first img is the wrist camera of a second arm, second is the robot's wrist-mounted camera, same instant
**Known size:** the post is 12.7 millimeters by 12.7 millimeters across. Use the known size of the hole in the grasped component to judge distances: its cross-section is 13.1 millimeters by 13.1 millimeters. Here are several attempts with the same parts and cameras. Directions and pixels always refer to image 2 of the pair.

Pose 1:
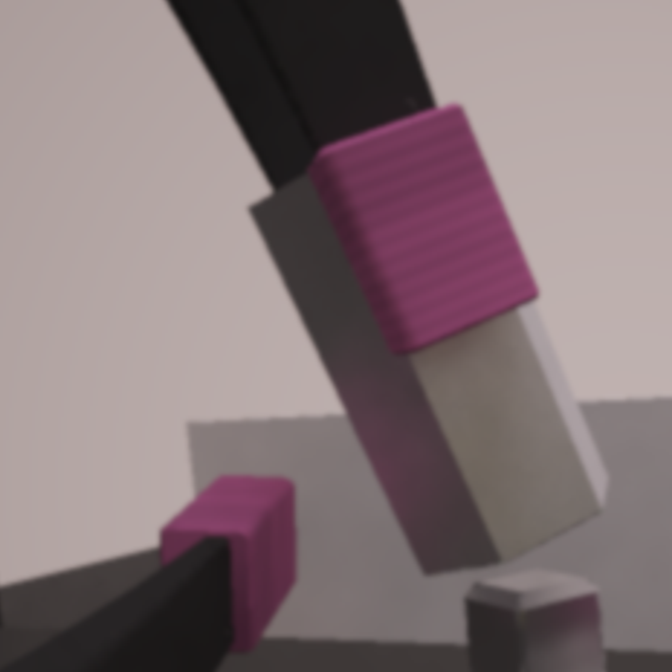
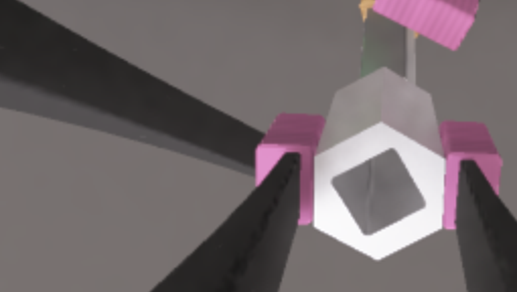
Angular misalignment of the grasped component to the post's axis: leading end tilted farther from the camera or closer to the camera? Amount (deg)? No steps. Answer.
Farther, 20°
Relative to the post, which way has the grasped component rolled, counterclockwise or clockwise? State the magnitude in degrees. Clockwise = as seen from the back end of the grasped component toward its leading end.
Counterclockwise, 15°
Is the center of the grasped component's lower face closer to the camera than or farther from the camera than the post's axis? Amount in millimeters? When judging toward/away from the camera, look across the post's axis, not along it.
Closer, 1.1 mm

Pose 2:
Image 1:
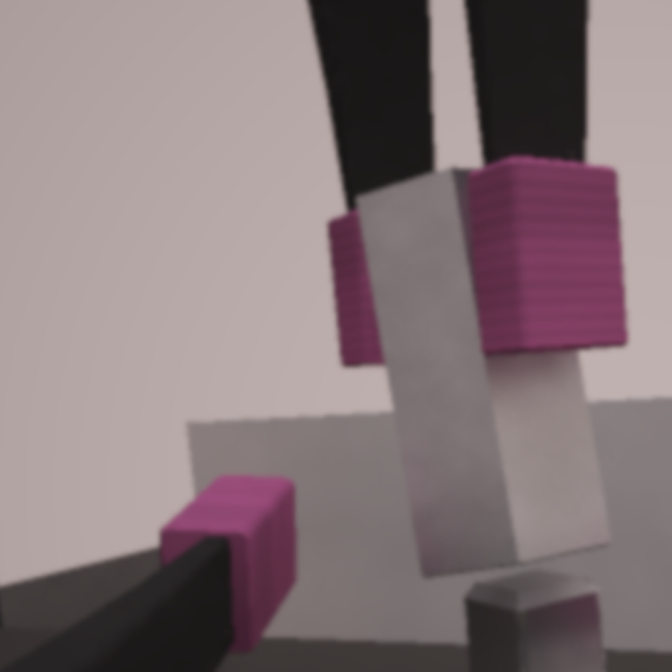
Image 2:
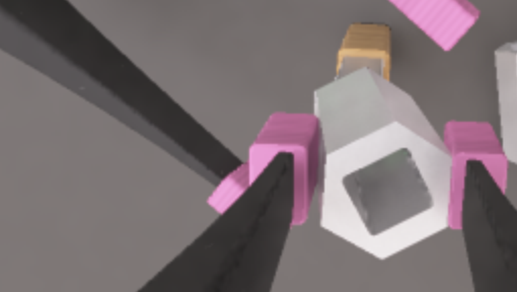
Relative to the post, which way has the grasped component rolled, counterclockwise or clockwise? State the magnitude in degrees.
Counterclockwise, 27°
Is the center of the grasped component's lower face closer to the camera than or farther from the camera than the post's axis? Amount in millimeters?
Closer, 0.8 mm

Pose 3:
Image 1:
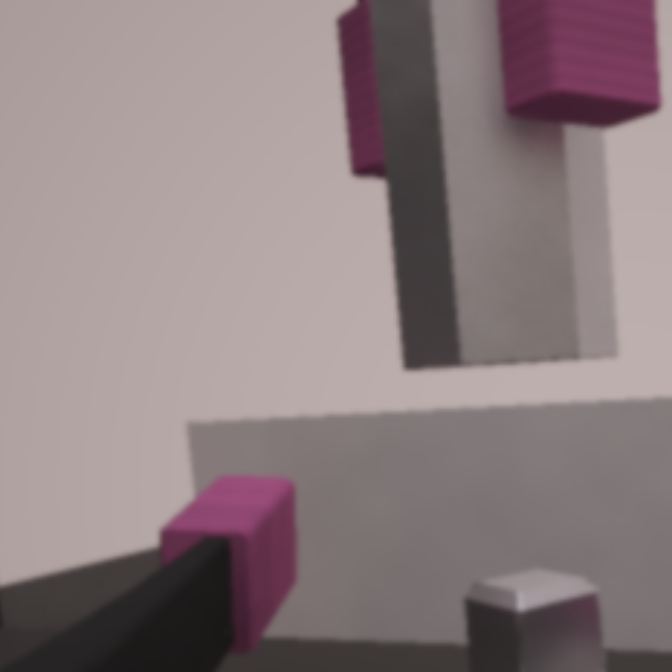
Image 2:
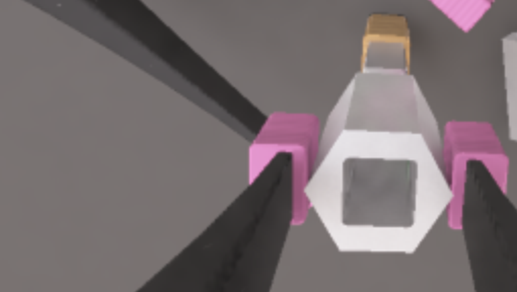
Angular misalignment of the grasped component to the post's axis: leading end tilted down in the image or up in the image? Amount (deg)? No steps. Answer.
0°
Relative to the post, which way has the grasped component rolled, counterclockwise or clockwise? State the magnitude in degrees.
0°
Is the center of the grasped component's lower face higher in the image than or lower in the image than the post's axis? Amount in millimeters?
0.0 mm

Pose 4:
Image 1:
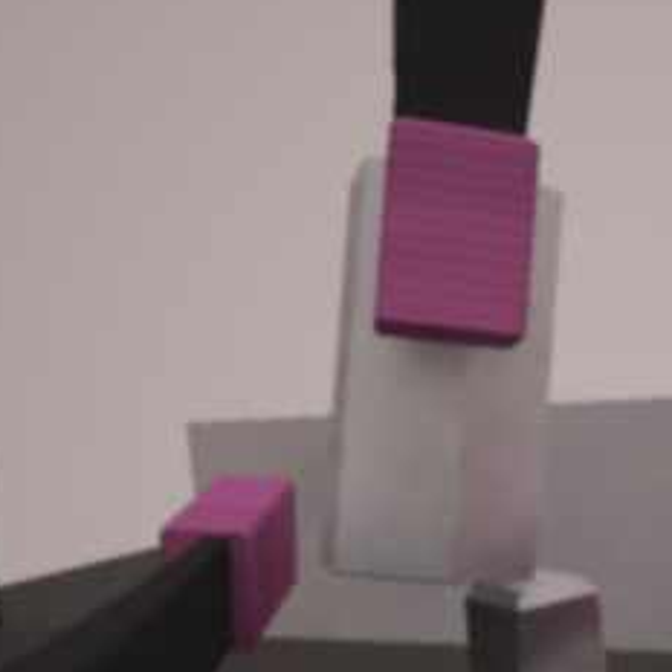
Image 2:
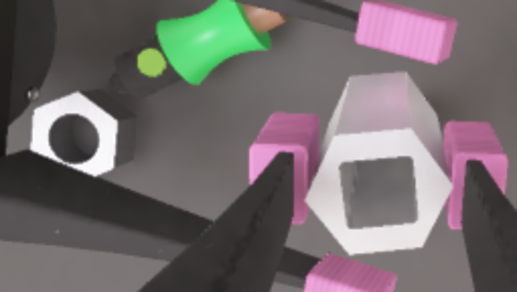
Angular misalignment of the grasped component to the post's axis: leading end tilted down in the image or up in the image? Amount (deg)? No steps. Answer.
Up, 10°
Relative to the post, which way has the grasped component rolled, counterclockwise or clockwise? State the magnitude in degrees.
Clockwise, 18°
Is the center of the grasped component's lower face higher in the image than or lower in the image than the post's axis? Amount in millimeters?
Higher, 13.0 mm

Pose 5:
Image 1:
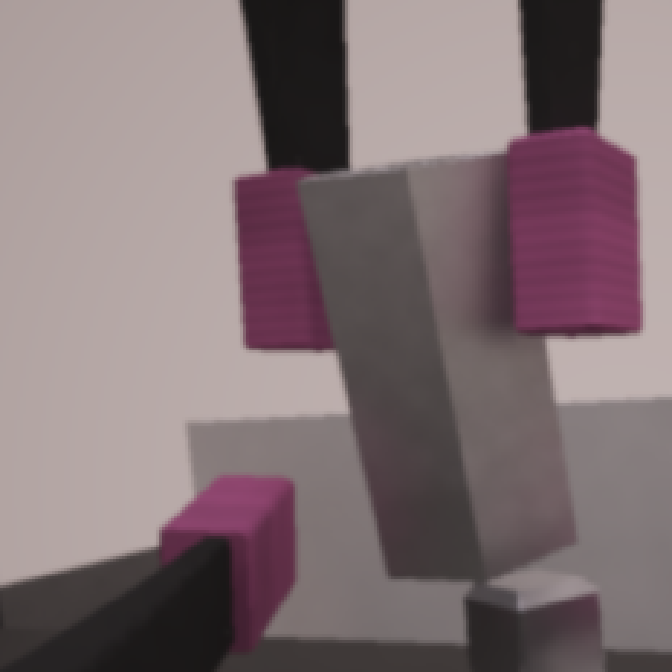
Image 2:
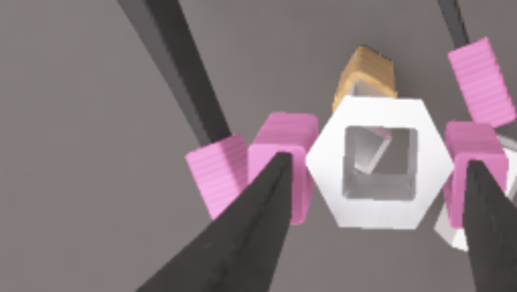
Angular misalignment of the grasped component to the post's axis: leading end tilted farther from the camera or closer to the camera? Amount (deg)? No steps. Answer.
Farther, 14°
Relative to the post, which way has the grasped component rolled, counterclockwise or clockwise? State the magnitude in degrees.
Counterclockwise, 28°
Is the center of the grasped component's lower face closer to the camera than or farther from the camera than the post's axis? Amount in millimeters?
Closer, 1.3 mm

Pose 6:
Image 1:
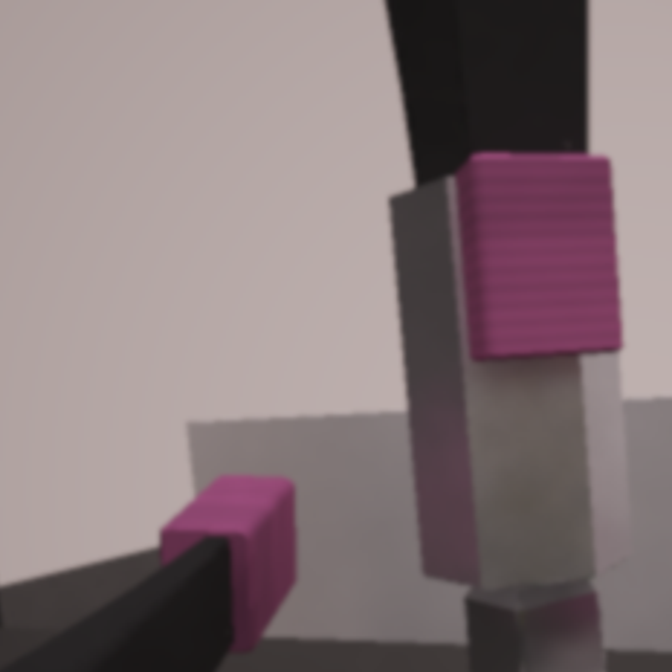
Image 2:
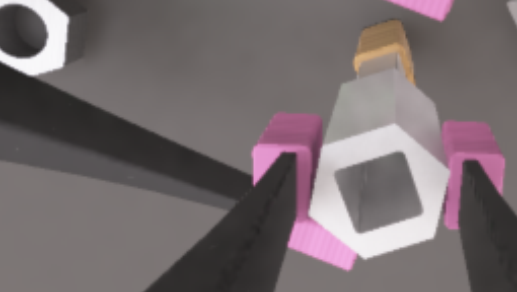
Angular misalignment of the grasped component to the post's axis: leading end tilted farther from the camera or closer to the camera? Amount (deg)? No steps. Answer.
0°
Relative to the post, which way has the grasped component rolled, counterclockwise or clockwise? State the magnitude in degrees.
0°
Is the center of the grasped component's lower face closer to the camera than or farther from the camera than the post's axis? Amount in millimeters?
Farther, 0.1 mm
